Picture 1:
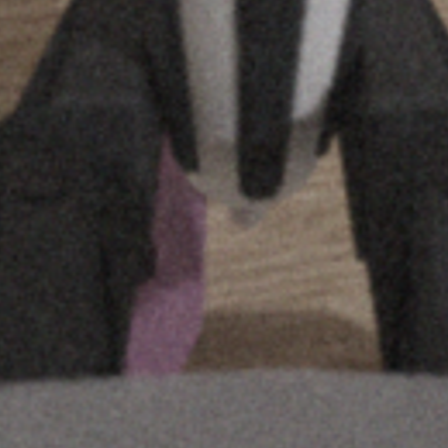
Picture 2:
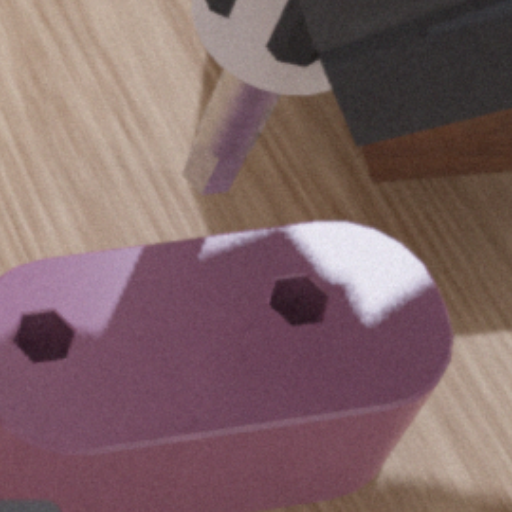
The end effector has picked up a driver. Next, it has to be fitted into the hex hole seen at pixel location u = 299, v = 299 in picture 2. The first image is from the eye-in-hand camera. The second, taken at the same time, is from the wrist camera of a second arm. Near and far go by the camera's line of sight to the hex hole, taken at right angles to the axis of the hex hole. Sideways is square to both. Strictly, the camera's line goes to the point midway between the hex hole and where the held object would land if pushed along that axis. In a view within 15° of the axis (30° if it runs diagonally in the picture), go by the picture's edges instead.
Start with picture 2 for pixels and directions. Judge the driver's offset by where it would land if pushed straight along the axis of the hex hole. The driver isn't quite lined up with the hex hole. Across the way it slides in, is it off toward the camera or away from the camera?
away
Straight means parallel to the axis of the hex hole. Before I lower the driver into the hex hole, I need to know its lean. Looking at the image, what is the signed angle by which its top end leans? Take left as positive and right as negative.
-4°
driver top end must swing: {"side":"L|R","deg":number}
{"side":"L","deg":4}
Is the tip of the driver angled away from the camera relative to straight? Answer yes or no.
yes
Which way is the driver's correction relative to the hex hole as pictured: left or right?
Right
